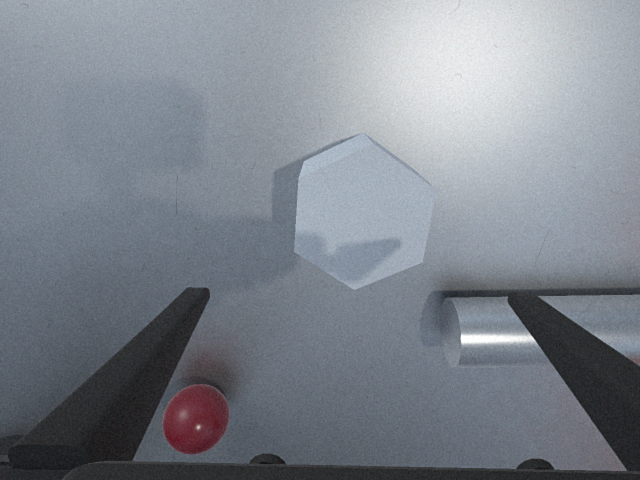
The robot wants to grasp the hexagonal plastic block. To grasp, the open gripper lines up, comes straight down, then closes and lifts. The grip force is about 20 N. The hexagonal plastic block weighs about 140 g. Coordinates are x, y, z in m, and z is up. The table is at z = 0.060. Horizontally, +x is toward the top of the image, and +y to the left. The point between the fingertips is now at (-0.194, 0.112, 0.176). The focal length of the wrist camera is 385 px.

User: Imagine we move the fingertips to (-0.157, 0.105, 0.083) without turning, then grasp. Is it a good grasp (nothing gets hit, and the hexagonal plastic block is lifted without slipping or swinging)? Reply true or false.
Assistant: false

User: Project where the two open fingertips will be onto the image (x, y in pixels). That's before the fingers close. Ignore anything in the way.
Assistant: (270, 130) and (452, 132)
